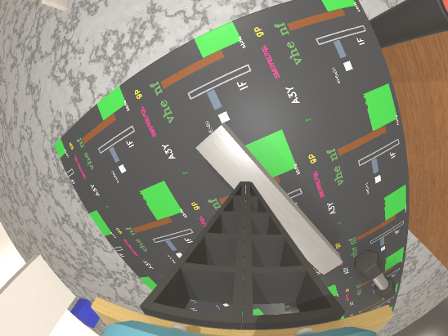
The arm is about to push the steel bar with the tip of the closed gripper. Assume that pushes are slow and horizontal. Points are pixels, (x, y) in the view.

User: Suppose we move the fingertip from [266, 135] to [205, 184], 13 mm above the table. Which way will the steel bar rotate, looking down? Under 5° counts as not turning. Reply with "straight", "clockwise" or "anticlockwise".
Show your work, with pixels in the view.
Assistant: In the view, it goes mostly left.
The center of mass is at [284, 215].
The push's line passes above the center of mass.
Pushing left, above the center of mass, turns it counterclockwise.
Answer: anticlockwise
